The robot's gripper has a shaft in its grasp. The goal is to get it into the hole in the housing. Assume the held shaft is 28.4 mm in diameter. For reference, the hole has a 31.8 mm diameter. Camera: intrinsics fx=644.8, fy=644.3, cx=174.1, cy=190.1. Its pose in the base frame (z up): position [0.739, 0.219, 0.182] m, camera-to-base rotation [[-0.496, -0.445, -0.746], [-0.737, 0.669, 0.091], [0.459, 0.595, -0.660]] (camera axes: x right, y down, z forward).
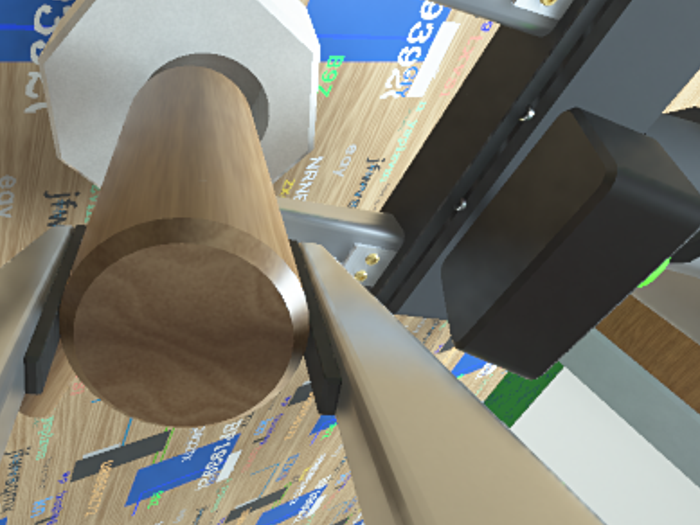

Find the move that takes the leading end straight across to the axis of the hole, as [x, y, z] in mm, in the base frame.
[-2.8, -1.1, 1.7]

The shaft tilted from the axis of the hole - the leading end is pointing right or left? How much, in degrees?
Left, 1°

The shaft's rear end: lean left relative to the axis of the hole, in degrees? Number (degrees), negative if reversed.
-1

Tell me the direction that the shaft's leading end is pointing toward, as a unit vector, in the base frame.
[-0.53, -0.20, -0.82]

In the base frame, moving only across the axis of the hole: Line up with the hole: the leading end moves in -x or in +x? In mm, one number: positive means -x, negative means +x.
2.8

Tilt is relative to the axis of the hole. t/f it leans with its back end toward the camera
true

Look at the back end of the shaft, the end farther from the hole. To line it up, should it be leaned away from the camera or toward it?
Away

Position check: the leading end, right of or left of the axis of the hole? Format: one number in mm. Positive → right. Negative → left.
-3.0

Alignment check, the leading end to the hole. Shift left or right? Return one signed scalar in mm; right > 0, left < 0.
3.0

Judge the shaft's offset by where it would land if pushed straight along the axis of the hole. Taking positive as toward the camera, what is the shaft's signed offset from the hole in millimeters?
+1.6 mm

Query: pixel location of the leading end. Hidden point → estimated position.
[189, 125]

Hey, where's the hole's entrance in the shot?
[202, 115]

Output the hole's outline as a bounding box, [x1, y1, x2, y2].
[137, 53, 269, 171]

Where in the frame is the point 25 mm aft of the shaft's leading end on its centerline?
[188, 163]

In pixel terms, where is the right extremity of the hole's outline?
[269, 118]

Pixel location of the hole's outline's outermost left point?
[136, 112]

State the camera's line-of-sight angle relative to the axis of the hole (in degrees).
27°

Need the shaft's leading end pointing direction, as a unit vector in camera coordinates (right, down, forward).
[0.03, -0.38, 0.92]

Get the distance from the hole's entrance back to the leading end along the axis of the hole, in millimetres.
8.6 mm

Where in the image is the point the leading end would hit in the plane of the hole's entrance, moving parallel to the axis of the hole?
[190, 108]
